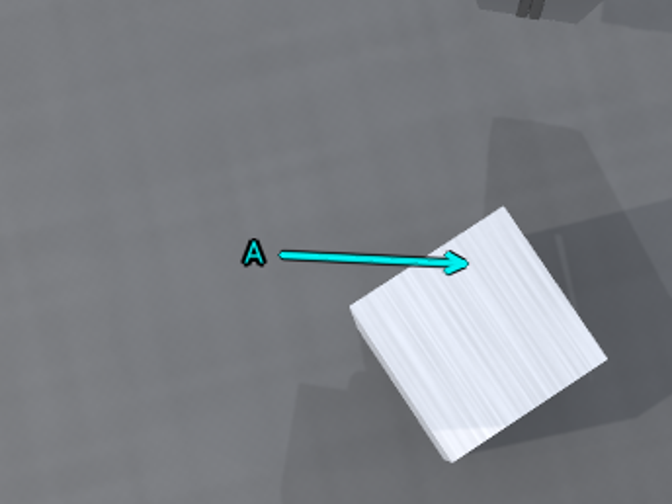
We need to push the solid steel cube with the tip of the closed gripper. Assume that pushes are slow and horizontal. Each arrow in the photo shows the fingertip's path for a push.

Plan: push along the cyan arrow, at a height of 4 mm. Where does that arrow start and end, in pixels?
From (282, 255) to (463, 263)

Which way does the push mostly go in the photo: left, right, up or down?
right

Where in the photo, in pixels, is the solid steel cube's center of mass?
(471, 342)

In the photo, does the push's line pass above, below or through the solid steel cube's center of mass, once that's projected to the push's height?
Above it

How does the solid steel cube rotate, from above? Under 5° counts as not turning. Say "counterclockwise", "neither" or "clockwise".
clockwise
